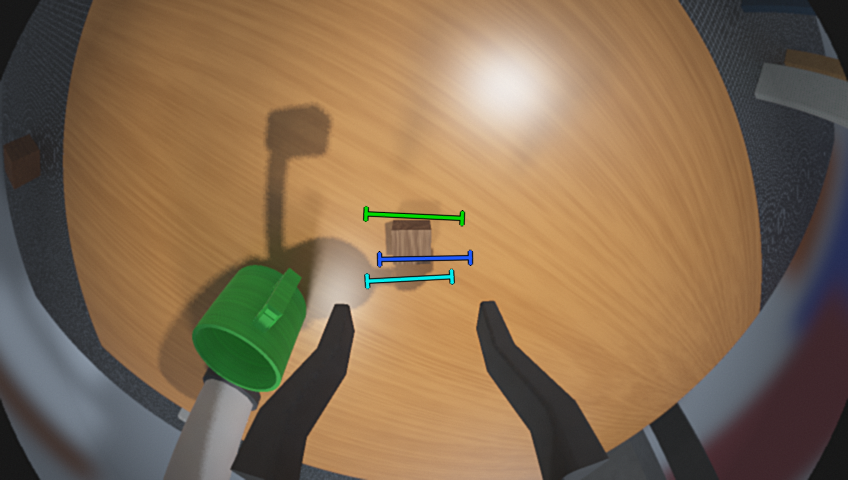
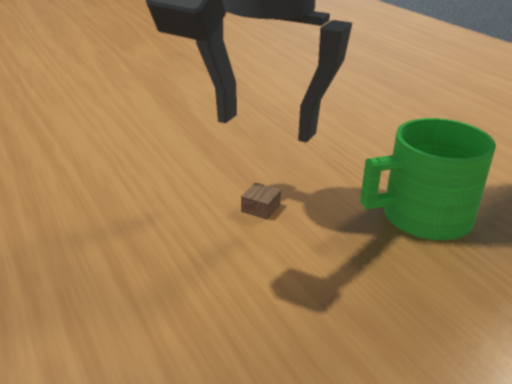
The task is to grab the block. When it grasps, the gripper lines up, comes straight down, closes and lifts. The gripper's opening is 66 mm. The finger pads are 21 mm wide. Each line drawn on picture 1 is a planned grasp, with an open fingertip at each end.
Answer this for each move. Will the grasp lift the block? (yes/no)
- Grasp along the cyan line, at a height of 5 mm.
no
